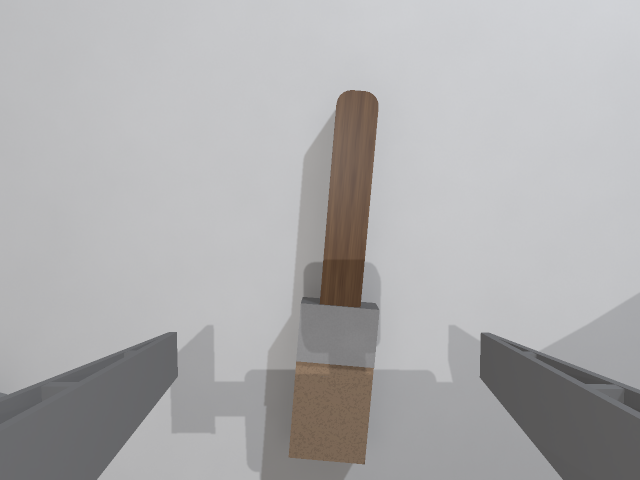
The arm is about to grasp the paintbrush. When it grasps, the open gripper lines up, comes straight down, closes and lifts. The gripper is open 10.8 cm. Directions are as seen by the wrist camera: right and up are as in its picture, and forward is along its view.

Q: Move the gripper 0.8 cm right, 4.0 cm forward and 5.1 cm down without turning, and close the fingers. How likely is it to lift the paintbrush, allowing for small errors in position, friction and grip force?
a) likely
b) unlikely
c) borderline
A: a
